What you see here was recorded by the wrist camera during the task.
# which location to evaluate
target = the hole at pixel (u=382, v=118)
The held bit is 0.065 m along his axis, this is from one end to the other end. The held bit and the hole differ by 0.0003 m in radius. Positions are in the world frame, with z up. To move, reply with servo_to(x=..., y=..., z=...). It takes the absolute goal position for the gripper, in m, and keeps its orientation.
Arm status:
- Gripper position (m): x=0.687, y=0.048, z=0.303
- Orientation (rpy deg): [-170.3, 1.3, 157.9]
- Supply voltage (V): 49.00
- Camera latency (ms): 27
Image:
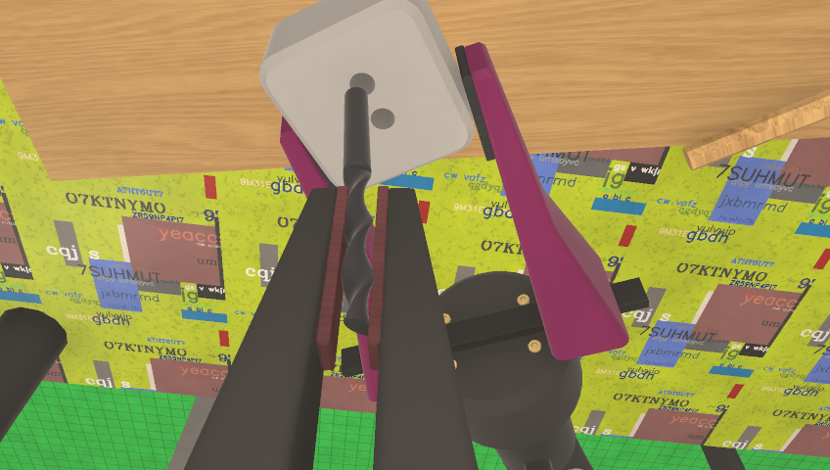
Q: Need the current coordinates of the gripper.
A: x=0.687, y=0.048, z=0.303
